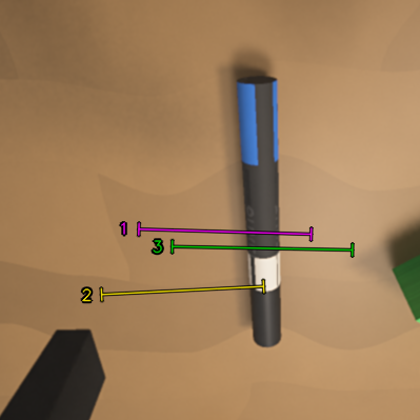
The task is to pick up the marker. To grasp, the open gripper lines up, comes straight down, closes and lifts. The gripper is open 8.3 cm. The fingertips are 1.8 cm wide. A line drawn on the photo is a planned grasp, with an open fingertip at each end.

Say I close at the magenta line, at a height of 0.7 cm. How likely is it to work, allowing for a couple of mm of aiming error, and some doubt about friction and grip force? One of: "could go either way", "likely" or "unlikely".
likely
